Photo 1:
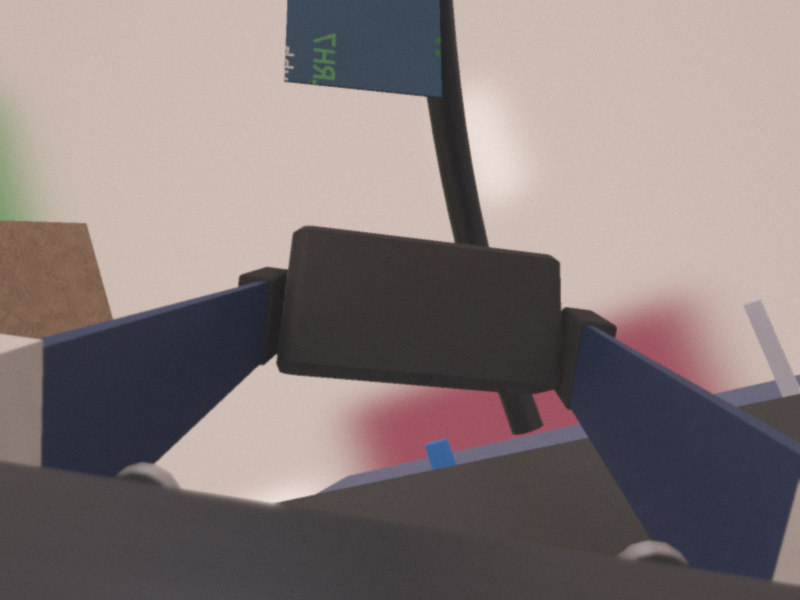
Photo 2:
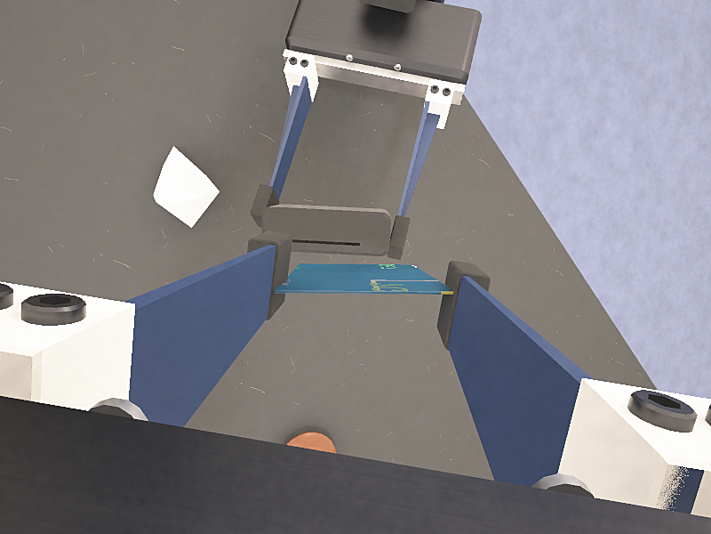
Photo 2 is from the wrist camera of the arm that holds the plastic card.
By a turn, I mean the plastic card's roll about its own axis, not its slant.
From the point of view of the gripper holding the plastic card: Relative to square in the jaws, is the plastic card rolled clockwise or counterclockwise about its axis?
counterclockwise
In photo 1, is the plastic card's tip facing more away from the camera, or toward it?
toward
